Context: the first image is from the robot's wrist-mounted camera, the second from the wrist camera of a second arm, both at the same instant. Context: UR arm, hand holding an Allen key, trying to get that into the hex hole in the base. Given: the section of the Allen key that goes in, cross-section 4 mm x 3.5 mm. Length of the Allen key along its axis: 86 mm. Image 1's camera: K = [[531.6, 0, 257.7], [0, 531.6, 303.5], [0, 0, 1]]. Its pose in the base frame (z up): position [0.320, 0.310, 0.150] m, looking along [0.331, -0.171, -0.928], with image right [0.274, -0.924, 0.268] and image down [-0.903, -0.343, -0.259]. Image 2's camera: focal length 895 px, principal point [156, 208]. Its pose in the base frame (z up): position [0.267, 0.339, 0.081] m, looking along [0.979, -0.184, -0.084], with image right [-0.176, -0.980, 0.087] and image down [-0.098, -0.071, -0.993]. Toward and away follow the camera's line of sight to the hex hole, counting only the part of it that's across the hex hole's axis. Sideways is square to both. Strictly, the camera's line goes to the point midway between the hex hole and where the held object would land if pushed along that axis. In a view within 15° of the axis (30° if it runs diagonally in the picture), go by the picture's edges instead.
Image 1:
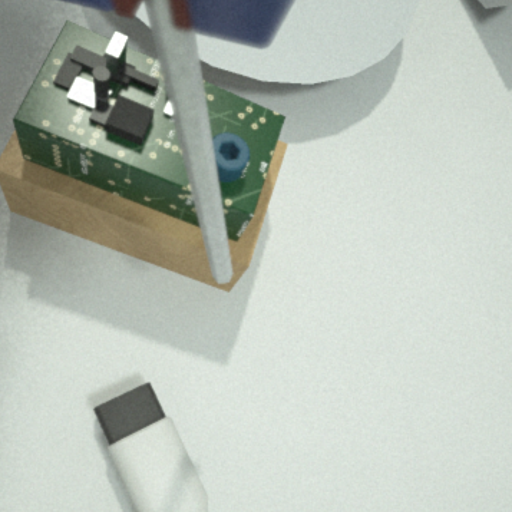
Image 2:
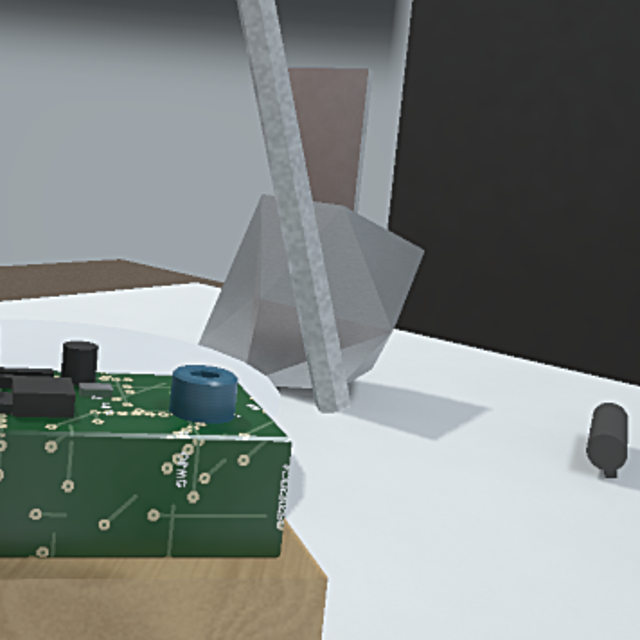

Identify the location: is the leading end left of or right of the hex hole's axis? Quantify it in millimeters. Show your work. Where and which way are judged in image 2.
Leading end at [333, 407], hex hole at [205, 373]
Gap along the axis ≈ 5.1 mm
Pushed straight in, it lands at [328, 451]
Its miss has a component of 128.6 px right
Scale that way ≈ 7.92 px/mm
Offset = 128.6 / 7.92 = 16.2 mm
Answer: right, 16.2 mm
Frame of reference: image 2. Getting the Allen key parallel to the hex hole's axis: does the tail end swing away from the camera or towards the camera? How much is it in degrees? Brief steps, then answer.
If it were straight, the Allen key would be seen about 74° from end-on
It's seen about 68° from end-on
Its tail end leans 74 - 68 = 6° towards the camera, so its leading end points away from the camera
Answer: away, 6 deg
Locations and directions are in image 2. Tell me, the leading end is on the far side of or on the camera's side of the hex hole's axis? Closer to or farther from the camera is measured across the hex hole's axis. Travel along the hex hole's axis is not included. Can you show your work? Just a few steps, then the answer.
Image 2: leading end at [333, 407], hex hole at [205, 373]
Image 1: leading end at [222, 275], hex hole at [229, 150]
Let g be the gap along the axis, d the offset away from image 2's camera, and s the offset to the right in image 2
s ≈ 16.2 mm
In image 2 it looks -2.3 mm out along the axis: 0.97 g + 0.26 d - 0.02 s = -2.3
In image 1 it looks -22.5 mm out along the axis: 0.55 g + 0.8 d - 0.23 s = -22.5
Solving: g = 5.2 mm, d = -27.1 mm
Answer: camera's side
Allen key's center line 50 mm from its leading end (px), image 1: [186, 94]
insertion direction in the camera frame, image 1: [-0.27, 0.26, 0.93]
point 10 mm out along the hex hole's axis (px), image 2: [211, 304]
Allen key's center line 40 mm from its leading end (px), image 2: [264, 49]
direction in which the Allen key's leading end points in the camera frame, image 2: [0.21, 0.97, 0.14]
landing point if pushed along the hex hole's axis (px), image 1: [217, 283]
